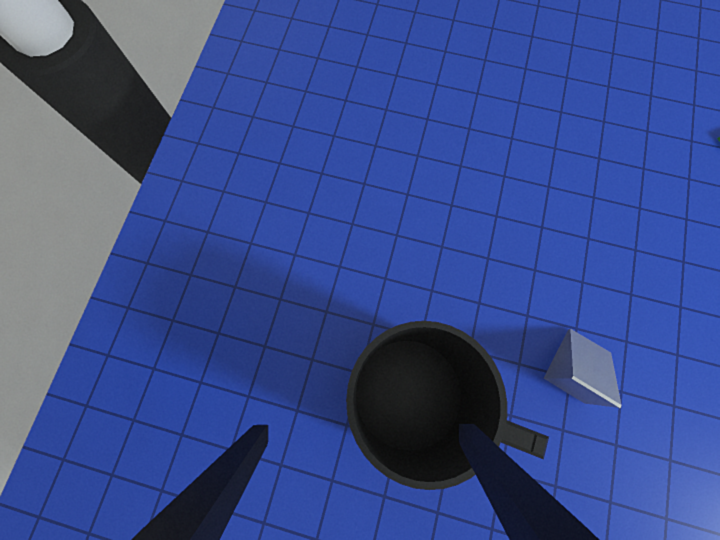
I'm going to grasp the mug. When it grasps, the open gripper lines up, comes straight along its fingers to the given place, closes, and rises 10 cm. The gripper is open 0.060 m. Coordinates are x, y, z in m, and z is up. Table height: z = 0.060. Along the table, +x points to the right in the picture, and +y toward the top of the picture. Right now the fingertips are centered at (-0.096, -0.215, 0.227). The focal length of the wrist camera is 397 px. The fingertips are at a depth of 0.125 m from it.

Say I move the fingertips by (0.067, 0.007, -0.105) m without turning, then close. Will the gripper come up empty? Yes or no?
No
